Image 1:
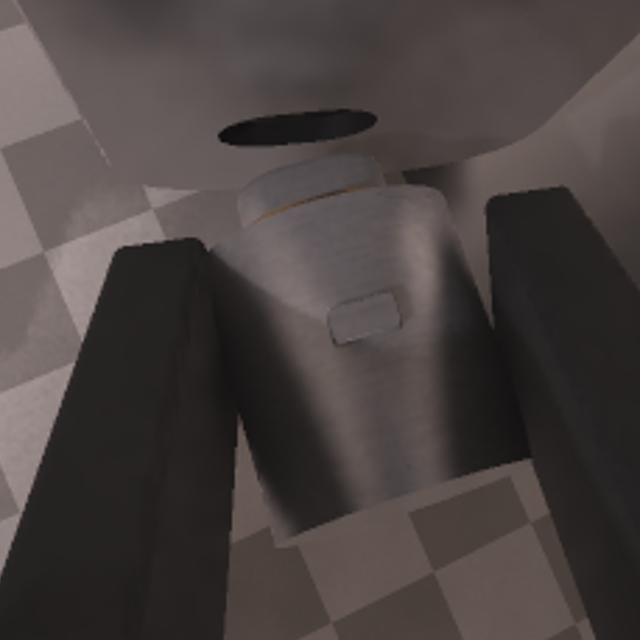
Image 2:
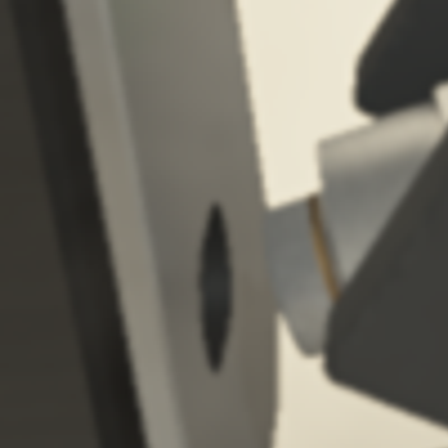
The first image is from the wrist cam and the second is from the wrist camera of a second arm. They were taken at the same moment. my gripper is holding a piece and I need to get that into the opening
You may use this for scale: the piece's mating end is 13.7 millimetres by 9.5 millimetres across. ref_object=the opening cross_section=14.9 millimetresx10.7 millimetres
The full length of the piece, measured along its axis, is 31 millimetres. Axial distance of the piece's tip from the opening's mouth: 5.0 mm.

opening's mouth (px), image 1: (298, 129)
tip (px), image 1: (307, 181)
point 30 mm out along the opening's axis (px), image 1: (343, 450)
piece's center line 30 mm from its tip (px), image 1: (407, 493)
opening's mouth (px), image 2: (216, 287)
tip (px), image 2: (283, 284)
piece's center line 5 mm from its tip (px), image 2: (347, 263)
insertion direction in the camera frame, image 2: [-1.00, 0.06, 0.00]
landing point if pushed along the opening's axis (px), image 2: (216, 288)
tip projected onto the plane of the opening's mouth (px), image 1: (300, 129)
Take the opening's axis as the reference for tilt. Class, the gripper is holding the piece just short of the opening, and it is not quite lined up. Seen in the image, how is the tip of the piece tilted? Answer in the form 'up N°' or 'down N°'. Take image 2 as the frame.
down 15°
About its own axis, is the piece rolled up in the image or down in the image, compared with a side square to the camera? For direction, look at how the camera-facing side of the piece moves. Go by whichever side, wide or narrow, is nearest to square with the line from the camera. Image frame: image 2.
down
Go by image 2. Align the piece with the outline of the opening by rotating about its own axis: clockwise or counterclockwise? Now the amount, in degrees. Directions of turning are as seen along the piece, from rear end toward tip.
clockwise, 2°
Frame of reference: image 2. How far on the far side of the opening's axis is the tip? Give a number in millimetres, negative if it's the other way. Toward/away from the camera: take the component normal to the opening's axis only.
0.3
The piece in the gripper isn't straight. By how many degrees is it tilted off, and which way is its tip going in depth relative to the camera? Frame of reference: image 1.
12°, tip away from the camera
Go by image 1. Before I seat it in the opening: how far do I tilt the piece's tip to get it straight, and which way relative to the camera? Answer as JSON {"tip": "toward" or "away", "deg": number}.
{"tip": "toward", "deg": 12}
